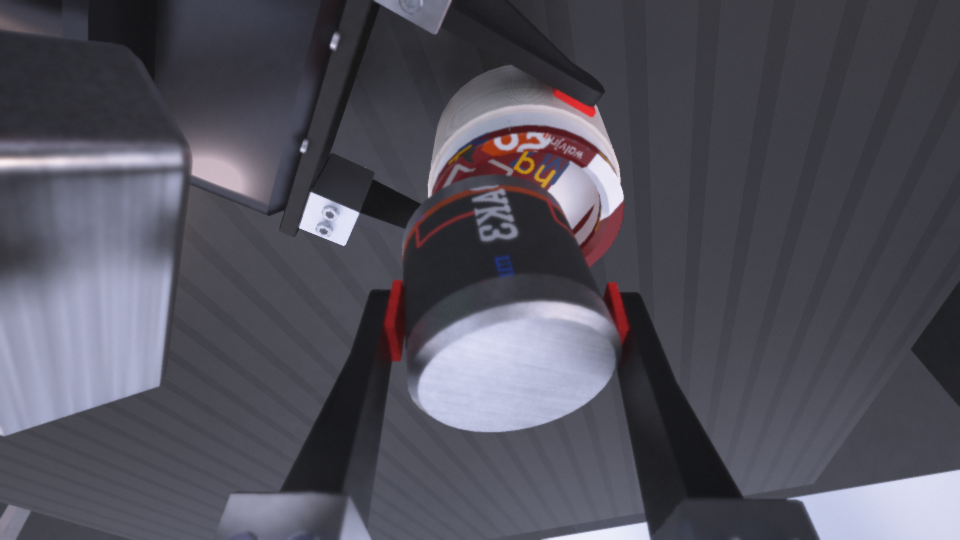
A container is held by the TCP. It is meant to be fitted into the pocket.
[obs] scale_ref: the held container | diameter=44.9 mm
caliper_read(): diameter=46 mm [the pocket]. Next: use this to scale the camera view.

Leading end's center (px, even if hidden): [485, 241]
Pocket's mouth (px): [525, 222]
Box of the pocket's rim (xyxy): [449, 155, 602, 275]
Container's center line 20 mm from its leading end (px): [497, 294]
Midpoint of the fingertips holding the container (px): [503, 298]
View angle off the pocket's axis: 39°
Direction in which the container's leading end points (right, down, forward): [-0.14, -0.69, 0.71]
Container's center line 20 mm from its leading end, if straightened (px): [484, 295]
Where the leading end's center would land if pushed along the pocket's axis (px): [485, 209]
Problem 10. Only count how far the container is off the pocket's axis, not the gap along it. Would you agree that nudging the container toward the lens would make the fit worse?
Yes
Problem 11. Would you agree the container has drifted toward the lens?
Yes
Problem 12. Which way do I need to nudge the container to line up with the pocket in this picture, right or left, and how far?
Right, 11.8 mm
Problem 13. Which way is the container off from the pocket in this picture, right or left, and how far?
Left, 11.8 mm
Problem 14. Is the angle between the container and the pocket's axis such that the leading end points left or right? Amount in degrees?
9° left
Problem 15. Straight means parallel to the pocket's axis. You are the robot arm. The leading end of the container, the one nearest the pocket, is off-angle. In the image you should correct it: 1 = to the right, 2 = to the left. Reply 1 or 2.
1
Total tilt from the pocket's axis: 9°
